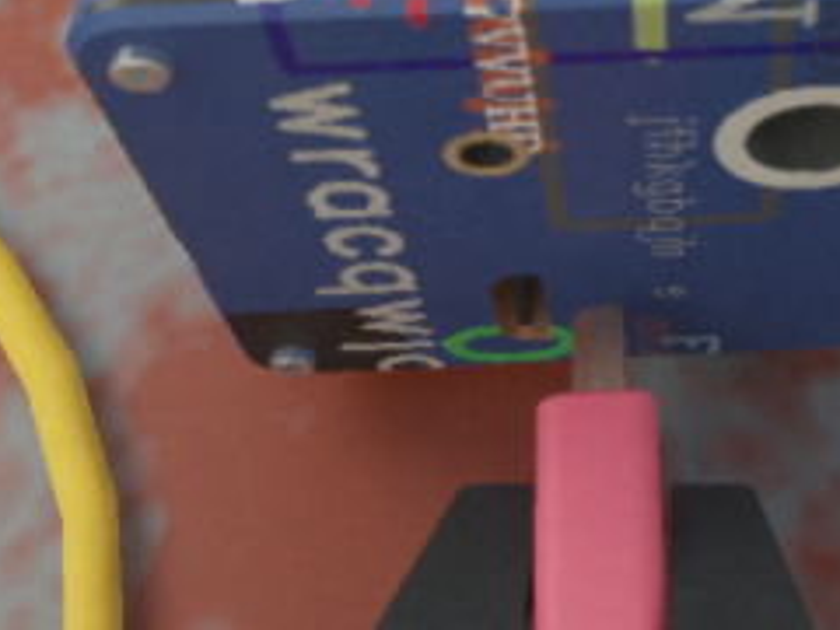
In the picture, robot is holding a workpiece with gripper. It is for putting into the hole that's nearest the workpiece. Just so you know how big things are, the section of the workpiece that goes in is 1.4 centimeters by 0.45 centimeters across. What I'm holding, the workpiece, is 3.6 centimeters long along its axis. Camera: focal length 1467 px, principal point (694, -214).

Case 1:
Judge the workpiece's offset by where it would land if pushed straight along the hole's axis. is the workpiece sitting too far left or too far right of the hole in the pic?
too far right
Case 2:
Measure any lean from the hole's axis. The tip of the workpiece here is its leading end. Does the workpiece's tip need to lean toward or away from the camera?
It needs to lean toward the camera.
